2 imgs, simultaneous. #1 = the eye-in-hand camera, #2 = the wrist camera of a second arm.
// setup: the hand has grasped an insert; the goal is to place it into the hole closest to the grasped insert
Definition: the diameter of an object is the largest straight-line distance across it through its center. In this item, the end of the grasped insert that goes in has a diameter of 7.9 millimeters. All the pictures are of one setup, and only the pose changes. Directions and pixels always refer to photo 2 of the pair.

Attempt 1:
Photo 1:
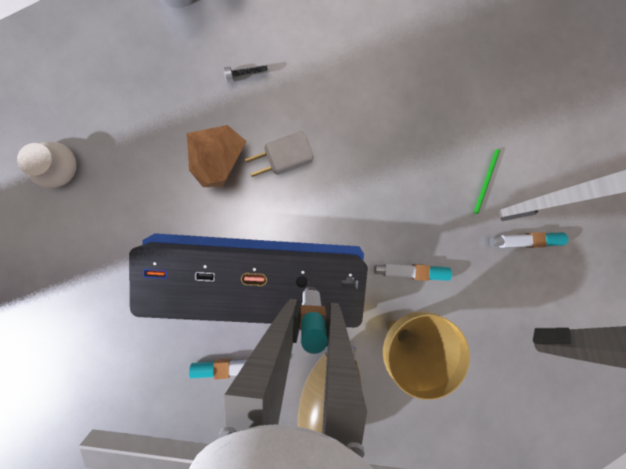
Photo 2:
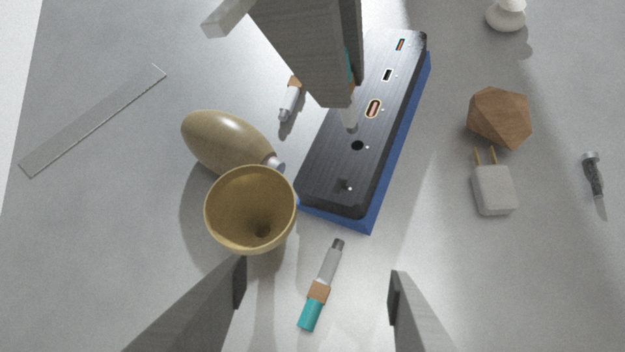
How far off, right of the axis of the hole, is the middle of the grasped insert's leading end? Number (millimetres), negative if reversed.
-1.1
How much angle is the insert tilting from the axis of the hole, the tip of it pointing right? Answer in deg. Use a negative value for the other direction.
0
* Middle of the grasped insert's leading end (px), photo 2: [352, 129]
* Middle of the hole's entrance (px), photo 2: [357, 145]
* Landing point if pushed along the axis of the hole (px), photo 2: [357, 151]

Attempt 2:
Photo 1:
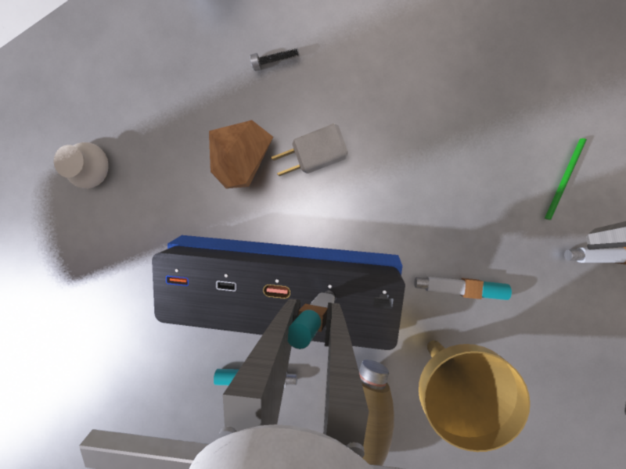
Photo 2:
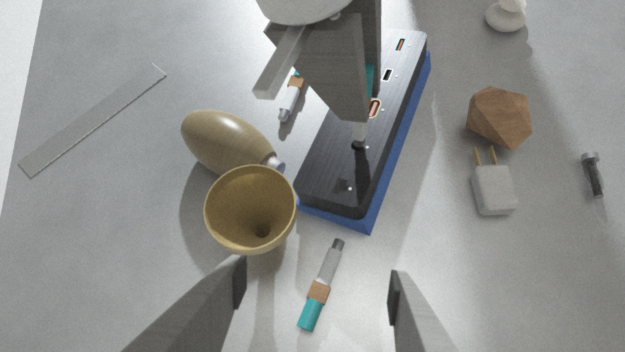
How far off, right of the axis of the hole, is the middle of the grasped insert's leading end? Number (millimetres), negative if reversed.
1.6
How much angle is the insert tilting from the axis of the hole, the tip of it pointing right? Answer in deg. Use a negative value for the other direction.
-10
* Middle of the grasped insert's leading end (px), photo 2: [359, 143]
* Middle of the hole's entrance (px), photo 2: [357, 145]
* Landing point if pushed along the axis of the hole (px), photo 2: [359, 145]

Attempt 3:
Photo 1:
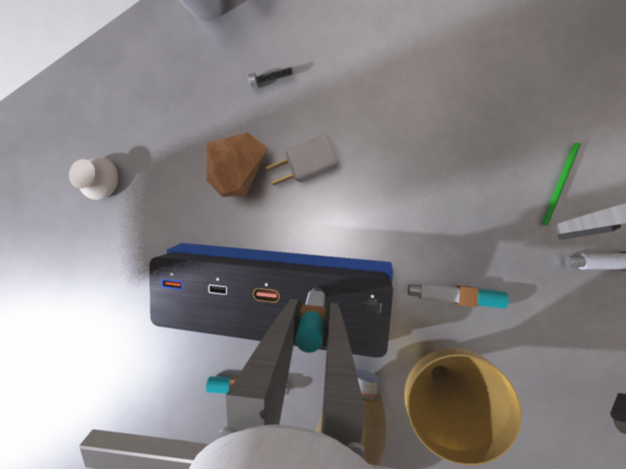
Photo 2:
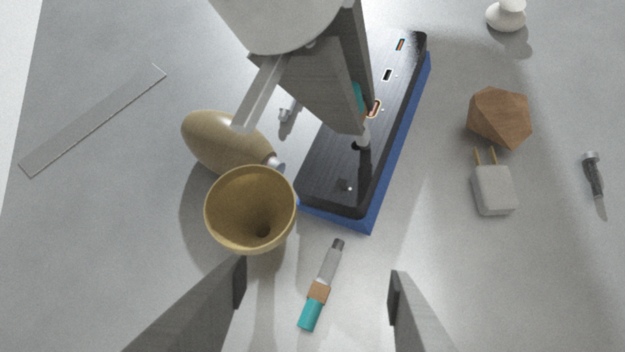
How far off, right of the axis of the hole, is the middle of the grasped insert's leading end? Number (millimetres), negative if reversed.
5.4
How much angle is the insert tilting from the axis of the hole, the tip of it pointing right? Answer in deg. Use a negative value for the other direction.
3
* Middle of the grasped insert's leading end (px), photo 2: [365, 145]
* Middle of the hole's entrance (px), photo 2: [357, 145]
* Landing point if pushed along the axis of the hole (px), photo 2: [365, 146]

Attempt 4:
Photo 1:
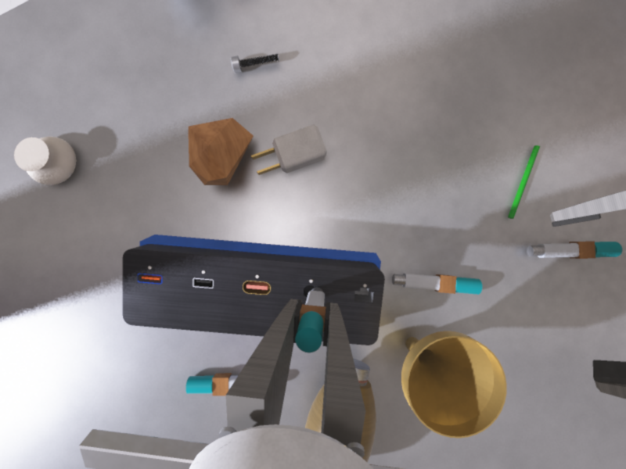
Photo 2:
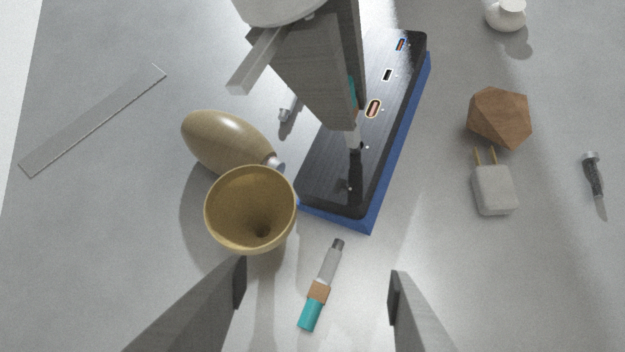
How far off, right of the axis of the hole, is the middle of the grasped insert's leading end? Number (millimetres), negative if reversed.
-2.2
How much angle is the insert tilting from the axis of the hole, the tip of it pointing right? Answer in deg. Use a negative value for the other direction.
-1
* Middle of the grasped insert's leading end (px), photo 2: [355, 149]
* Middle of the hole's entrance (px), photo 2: [357, 145]
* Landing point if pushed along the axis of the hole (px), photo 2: [355, 150]

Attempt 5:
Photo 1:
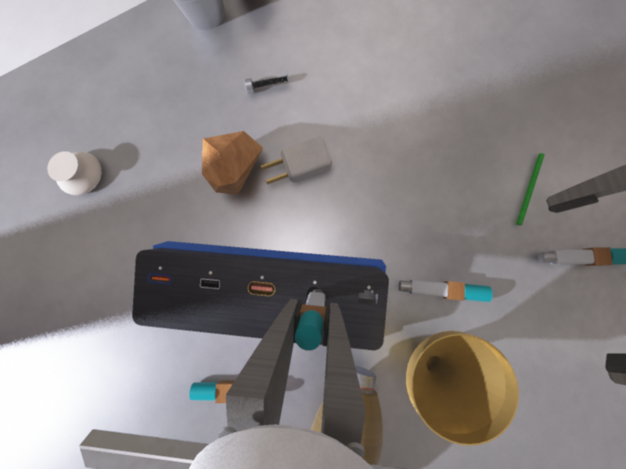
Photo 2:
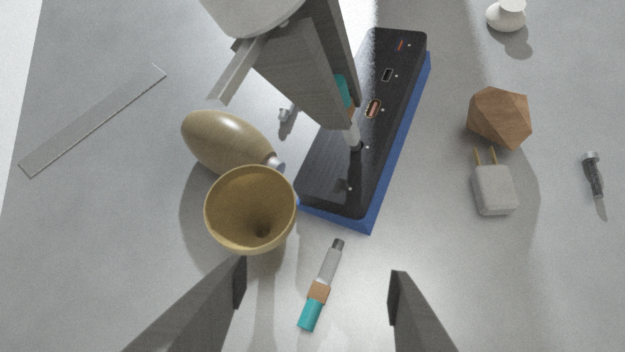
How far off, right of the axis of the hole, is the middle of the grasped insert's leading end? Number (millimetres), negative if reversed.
-1.4
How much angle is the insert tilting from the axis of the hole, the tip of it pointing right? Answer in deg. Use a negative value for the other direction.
4
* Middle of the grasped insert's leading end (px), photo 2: [355, 146]
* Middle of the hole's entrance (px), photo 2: [357, 145]
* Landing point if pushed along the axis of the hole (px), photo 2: [355, 148]
